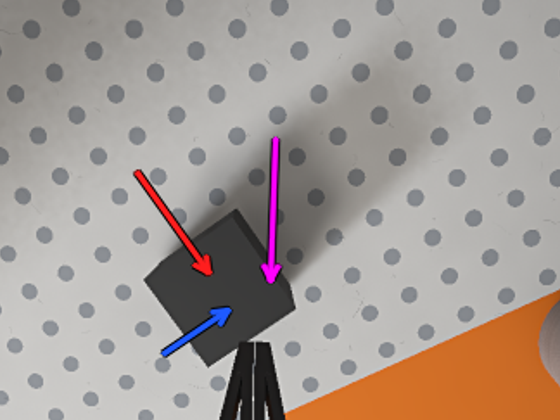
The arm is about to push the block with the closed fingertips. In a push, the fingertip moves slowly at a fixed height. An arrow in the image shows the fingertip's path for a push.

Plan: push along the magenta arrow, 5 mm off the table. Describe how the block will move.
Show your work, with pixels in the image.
The push goes from (275, 139) to (270, 280).
In the image, it goes mostly down.
The center of mass is at (223, 282). Projected to the push's height, it's at (225, 274).
The push's line passes right of the center of mass.
Pushing down, right of the center of mass, turns it clockwise.
Answer: It slides, and turns clockwise by about 30° (seen from above).
